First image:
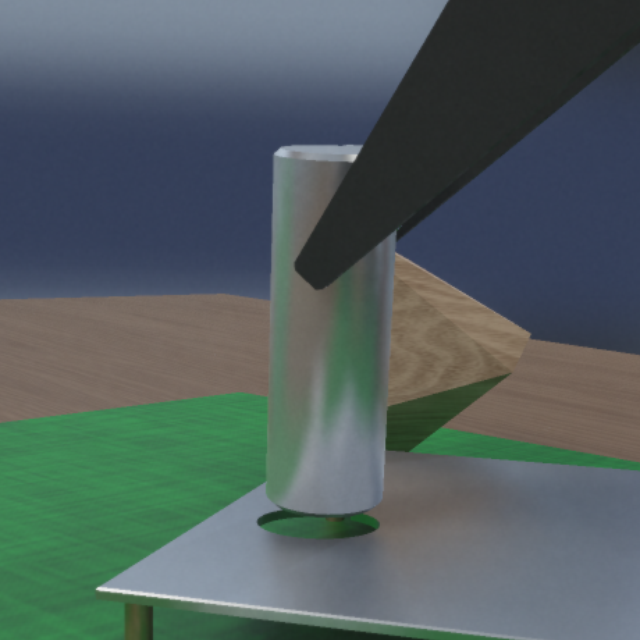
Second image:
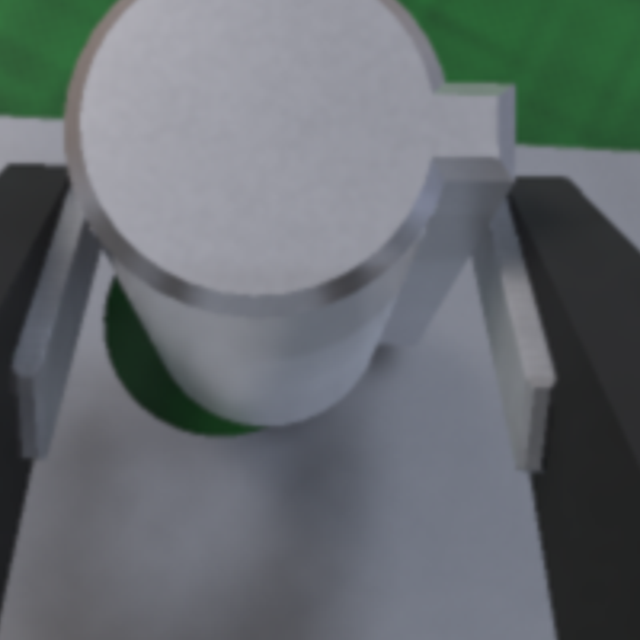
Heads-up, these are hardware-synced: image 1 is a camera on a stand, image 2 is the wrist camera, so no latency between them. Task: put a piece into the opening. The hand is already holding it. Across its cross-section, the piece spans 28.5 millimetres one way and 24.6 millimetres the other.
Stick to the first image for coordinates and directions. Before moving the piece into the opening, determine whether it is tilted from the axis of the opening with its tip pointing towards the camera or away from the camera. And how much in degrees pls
away, 6°
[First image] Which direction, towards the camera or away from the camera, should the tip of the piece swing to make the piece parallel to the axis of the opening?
towards
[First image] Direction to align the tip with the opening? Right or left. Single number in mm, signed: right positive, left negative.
-1
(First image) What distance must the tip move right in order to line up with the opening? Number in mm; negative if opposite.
-1
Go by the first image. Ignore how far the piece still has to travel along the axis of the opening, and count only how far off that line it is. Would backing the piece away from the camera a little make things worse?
Yes
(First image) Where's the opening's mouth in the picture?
(318, 522)
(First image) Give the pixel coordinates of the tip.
(324, 499)
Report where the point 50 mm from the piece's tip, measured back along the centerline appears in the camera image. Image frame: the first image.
(332, 262)
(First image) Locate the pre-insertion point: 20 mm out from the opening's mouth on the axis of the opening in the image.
(320, 427)
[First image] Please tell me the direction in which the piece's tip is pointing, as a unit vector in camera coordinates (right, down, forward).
[-0.03, 0.96, 0.29]
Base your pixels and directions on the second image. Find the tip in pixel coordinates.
(266, 314)
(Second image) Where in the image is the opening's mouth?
(219, 322)
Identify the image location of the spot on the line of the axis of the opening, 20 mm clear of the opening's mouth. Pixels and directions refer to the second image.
(232, 281)
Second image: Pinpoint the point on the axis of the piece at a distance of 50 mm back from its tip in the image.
(261, 204)
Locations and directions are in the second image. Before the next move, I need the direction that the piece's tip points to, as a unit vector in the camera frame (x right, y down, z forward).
[-0.01, 0.19, 0.98]
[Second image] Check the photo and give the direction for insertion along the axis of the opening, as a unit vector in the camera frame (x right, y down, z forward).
[-0.11, 0.23, 0.97]
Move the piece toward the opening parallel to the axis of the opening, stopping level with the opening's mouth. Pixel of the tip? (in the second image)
(263, 321)
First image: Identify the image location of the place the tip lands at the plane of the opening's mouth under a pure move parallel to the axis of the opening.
(323, 517)
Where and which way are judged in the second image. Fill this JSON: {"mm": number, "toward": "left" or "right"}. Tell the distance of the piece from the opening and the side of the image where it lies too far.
{"mm": 5, "toward": "right"}
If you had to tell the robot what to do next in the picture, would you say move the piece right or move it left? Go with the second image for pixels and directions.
I'd say move it left.
